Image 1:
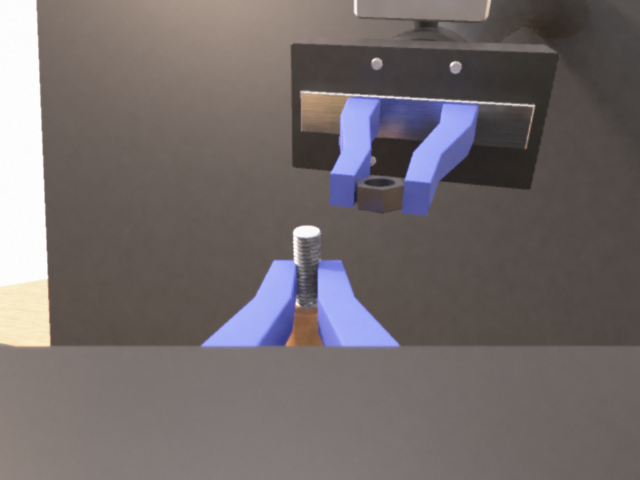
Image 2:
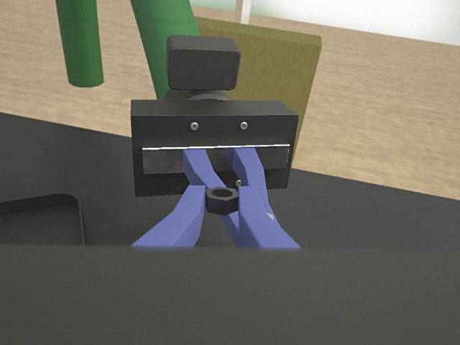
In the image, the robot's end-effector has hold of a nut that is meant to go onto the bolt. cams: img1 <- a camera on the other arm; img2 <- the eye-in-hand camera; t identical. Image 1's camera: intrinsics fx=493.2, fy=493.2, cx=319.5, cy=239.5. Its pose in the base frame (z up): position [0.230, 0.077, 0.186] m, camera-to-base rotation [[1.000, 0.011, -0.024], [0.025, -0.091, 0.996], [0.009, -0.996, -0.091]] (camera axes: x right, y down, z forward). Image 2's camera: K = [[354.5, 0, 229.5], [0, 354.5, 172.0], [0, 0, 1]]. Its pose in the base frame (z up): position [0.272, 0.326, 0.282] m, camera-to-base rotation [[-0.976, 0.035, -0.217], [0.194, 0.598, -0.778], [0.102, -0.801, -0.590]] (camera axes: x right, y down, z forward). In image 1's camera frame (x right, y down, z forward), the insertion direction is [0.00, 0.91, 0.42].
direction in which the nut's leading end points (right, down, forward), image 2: [-0.07, 0.94, 0.33]
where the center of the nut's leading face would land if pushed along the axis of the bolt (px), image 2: [220, 222]
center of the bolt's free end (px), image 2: [264, 215]
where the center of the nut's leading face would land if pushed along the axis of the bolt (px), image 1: [378, 226]
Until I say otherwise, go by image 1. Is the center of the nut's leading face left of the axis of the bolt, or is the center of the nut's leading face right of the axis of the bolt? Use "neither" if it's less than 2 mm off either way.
right
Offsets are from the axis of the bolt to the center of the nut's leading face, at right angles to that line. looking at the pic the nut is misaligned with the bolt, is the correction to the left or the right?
to the left
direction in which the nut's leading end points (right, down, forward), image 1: [0.03, 0.93, 0.37]
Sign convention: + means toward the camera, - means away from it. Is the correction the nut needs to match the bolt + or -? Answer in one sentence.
The correction is +.
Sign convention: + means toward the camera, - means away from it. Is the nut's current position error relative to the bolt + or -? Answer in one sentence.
The error is -.
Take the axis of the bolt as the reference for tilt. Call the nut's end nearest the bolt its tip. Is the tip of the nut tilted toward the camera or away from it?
toward
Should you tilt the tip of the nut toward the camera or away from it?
away
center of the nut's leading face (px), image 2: [221, 208]
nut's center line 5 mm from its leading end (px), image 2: [221, 197]
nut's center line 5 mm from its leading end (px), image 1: [379, 188]
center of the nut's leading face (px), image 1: [379, 205]
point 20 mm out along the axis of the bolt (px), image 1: [306, 163]
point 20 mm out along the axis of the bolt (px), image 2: [267, 172]
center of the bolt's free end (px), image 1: [306, 231]
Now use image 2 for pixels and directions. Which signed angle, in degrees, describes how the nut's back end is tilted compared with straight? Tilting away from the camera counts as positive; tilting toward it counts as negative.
-3°
